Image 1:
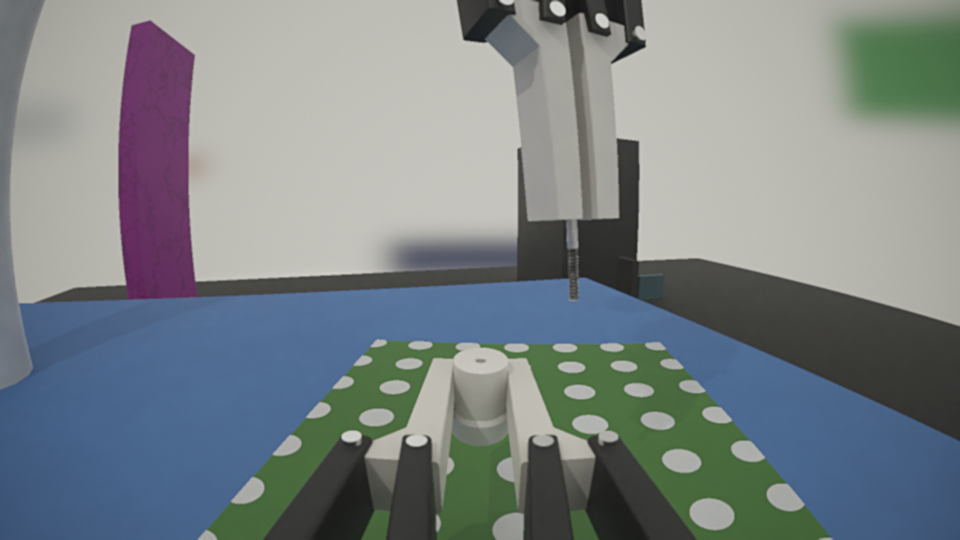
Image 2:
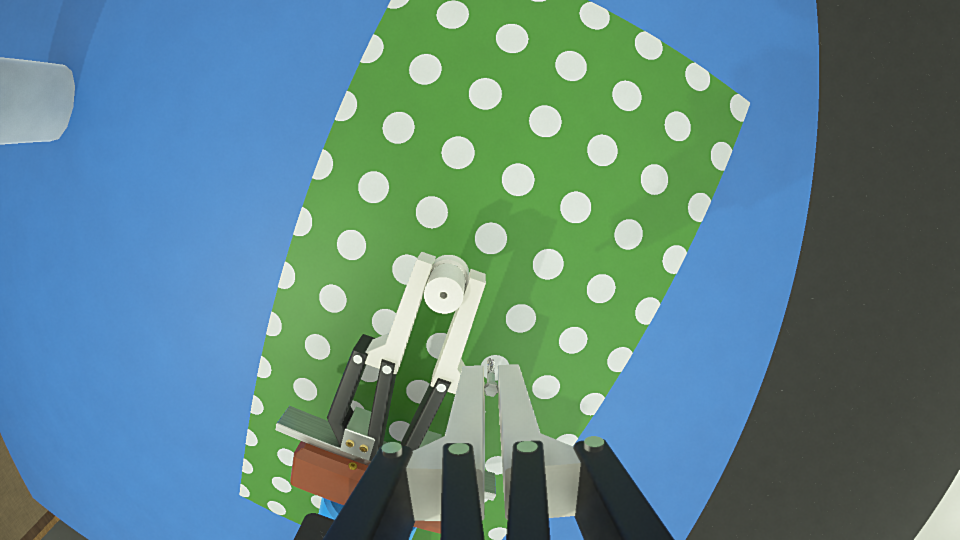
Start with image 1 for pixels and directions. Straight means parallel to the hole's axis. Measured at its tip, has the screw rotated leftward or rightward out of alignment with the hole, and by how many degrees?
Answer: Rightward, 5°
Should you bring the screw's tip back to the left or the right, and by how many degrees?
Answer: The left, 5°
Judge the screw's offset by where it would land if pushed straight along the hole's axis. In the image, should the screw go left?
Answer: Yes
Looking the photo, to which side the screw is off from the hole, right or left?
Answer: Right
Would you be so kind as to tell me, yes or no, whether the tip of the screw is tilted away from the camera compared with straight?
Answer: No
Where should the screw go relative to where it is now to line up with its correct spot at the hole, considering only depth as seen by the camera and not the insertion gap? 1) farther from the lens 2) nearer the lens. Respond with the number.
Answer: 1
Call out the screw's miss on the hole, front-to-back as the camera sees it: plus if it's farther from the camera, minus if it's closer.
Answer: -6.8 mm
